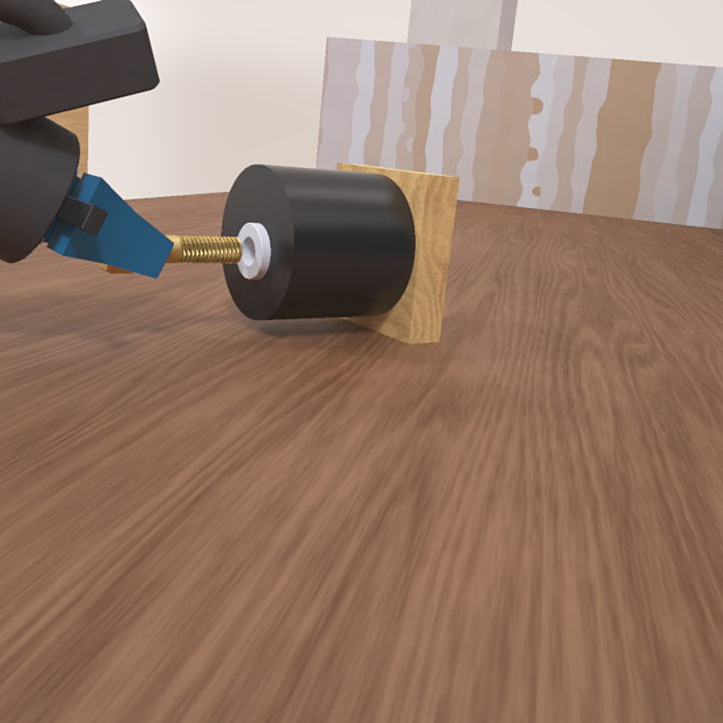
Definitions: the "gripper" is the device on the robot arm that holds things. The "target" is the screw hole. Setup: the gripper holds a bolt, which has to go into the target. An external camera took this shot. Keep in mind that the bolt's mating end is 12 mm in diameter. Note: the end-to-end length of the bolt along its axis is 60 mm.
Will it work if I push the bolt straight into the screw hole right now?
Yes. It's lined up and straight, so push it straight in.
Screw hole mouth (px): [248, 251]
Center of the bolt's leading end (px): [237, 250]
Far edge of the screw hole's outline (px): [241, 251]
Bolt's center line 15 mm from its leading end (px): [205, 249]
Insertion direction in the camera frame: [0.82, -0.06, 0.57]
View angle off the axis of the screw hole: 63°
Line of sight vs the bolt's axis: 63°
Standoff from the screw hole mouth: 5.6 mm
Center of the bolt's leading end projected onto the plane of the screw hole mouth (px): [248, 250]
